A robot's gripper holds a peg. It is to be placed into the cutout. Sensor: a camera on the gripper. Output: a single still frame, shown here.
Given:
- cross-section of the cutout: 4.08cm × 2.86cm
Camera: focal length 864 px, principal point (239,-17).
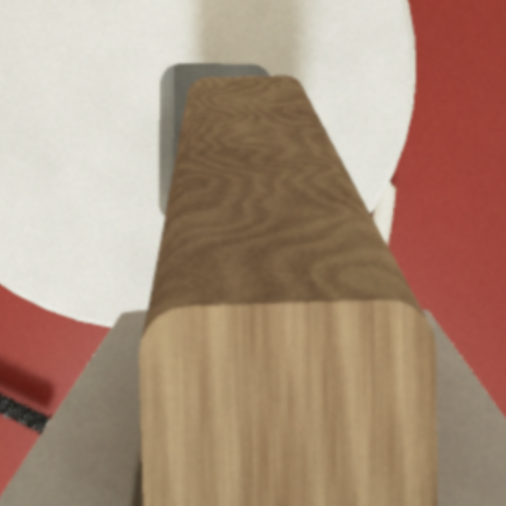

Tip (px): (247,161)
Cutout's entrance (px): (215,144)
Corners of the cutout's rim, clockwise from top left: (159,62), (273,64), (271,225), (157,223)
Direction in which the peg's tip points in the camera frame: [-0.02, -0.06, 1.00]
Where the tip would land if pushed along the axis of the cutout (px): (247,138)
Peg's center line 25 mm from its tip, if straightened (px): (248,193)
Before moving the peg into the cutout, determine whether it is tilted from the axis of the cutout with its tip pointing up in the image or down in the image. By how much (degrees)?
1° up
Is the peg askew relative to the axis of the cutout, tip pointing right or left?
Left
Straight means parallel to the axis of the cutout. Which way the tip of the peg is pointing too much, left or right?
It points too much to the left.
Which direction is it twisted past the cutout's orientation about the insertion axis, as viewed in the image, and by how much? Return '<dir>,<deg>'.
counterclockwise,2
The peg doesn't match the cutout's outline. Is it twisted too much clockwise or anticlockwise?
anticlockwise
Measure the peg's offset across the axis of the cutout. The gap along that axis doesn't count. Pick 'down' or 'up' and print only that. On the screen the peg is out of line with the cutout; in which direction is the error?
up
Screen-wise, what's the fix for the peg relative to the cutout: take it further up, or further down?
Take it further down on the screen.
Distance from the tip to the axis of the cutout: 8.1 mm
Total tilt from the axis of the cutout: 2°
